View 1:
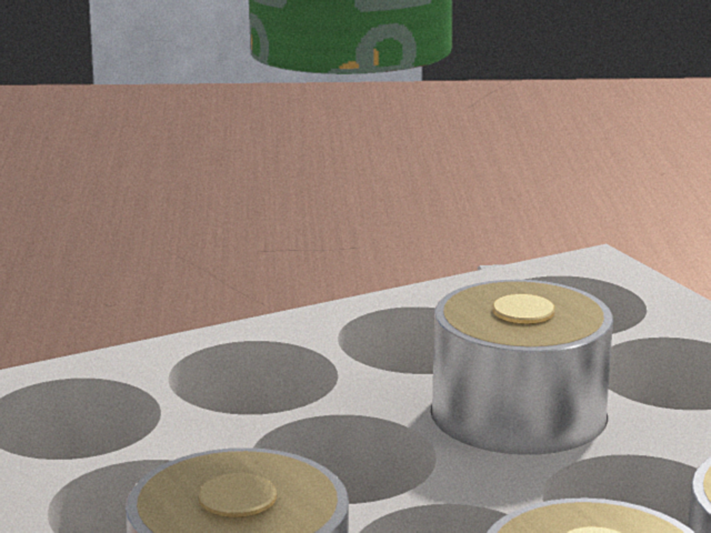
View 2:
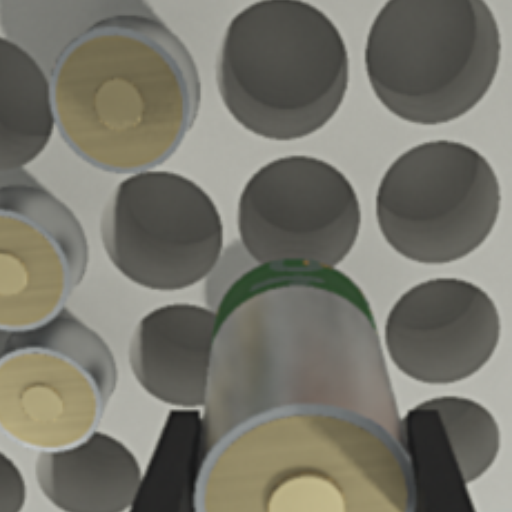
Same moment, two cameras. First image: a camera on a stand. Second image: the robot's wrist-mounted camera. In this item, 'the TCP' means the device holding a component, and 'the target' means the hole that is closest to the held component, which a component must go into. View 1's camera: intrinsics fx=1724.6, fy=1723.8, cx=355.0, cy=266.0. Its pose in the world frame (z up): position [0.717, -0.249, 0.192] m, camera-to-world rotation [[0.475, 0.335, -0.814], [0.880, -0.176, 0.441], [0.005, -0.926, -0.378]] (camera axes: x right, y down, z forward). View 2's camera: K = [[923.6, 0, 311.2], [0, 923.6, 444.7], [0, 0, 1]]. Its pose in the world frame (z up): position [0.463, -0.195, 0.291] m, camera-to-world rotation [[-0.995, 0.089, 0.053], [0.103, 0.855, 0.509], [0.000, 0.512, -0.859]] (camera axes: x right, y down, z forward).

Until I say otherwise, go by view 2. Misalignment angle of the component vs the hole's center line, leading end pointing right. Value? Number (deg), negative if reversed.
-3
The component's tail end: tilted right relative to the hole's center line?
Yes
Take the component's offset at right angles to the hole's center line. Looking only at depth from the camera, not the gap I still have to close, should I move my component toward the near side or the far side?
Toward the near side.
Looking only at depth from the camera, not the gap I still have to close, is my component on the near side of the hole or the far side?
It's on the far side.
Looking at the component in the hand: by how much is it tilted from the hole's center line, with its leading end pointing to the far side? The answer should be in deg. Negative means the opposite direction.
0
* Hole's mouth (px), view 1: [343, 457]
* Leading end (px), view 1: [350, 52]
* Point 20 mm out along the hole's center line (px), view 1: [343, 356]
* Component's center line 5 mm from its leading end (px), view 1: [350, 21]
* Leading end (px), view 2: [294, 335]
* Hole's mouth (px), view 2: [298, 218]
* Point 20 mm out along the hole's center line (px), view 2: [297, 242]
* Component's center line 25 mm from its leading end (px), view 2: [298, 391]
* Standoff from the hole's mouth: 75 mm
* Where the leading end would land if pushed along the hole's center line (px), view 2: [298, 223]
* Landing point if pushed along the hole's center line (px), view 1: [349, 455]
